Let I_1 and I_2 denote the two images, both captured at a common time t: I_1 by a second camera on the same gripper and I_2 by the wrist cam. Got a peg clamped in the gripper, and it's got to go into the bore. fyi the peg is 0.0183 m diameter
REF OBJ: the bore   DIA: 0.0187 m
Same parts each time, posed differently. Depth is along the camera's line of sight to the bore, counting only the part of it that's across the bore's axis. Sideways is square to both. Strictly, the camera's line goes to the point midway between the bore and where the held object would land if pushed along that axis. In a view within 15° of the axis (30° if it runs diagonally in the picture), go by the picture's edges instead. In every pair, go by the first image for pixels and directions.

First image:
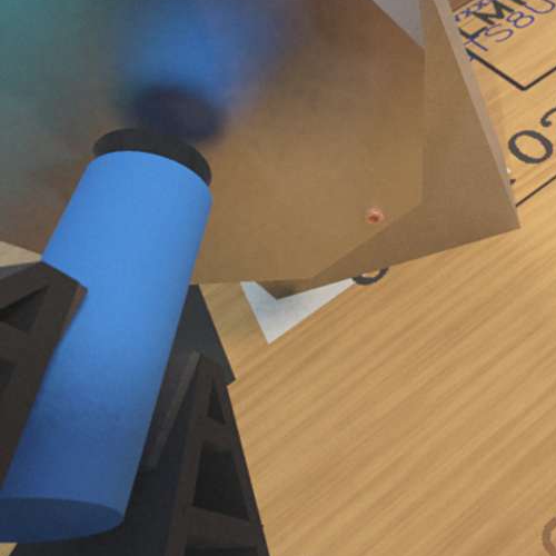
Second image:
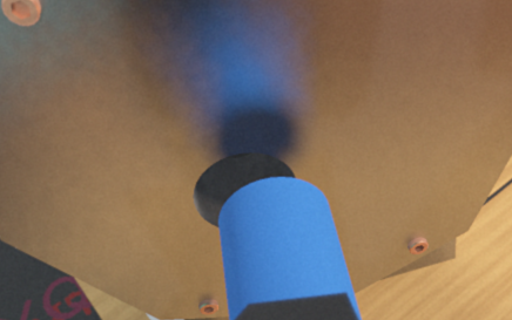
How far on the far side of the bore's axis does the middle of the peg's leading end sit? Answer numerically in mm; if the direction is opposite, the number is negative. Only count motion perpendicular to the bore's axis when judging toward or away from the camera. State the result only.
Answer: -4.7
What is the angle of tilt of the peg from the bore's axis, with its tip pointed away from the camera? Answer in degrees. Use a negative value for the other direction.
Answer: -1.3
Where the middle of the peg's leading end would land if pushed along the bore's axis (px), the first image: (164, 152)

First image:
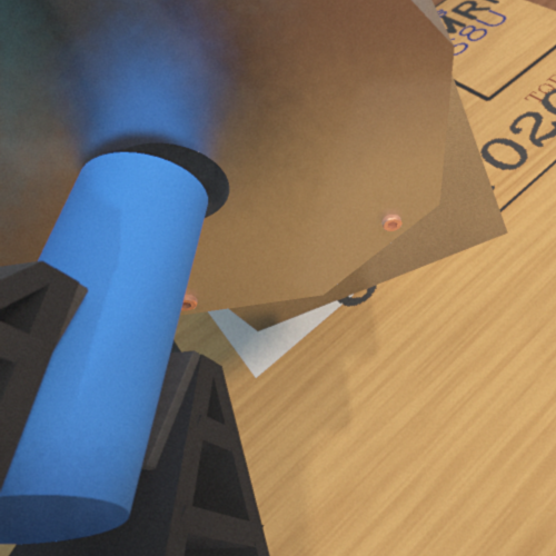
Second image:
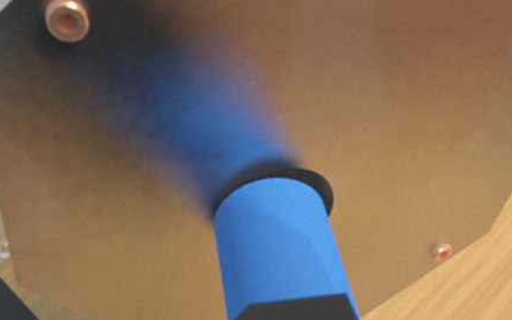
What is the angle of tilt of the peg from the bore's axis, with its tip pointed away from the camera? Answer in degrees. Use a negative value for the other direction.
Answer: -5.6
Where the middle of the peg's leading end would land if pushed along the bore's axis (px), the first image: (147, 184)

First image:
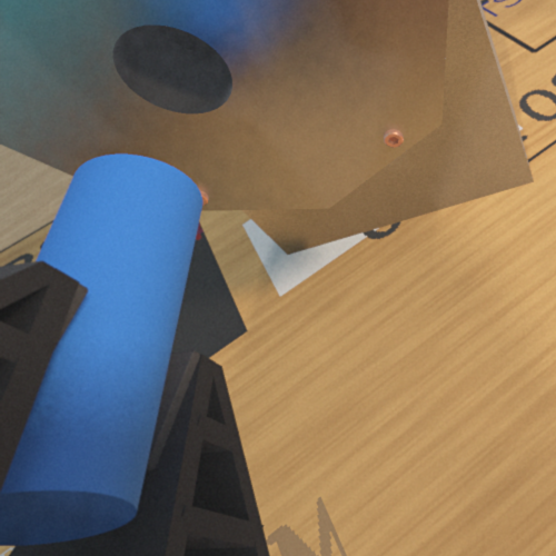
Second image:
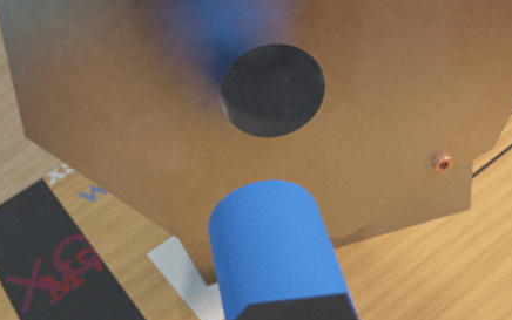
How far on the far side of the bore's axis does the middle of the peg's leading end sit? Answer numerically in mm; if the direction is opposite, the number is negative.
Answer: +10.6
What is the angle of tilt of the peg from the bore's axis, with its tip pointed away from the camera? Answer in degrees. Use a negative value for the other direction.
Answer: +1.7
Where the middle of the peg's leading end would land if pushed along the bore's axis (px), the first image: (169, 116)

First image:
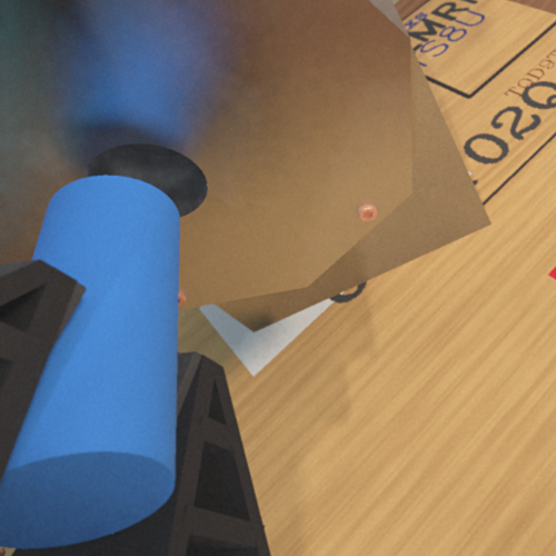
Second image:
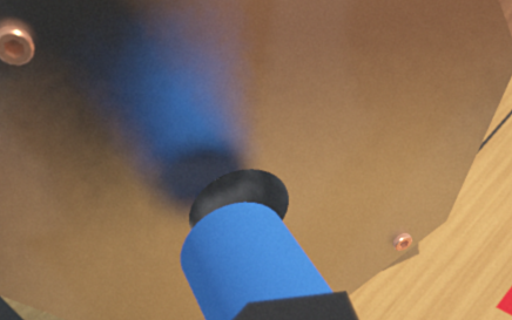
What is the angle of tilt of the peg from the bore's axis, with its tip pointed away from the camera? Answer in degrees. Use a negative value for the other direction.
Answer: +5.7
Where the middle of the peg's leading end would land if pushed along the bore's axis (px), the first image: (122, 185)
